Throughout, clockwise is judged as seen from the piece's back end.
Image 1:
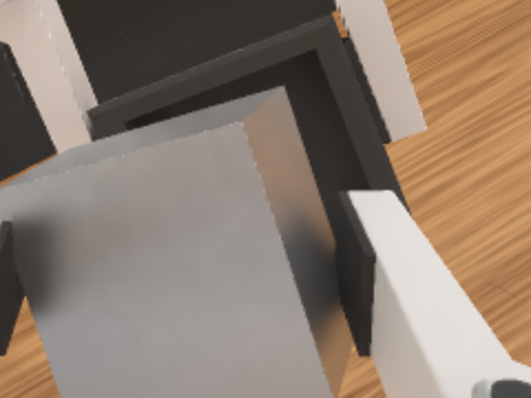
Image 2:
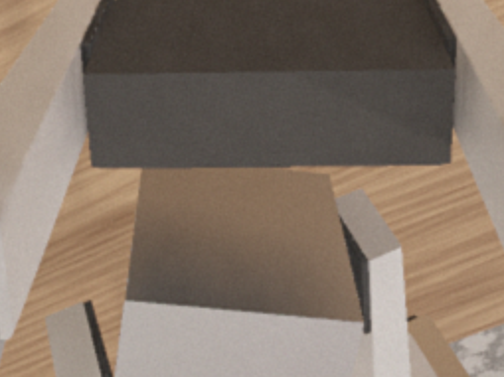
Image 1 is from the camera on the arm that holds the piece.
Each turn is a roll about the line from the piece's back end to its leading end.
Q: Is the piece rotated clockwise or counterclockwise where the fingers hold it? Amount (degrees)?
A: 19 degrees counterclockwise
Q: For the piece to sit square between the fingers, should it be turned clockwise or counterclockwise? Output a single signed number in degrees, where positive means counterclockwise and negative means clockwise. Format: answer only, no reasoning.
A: -19
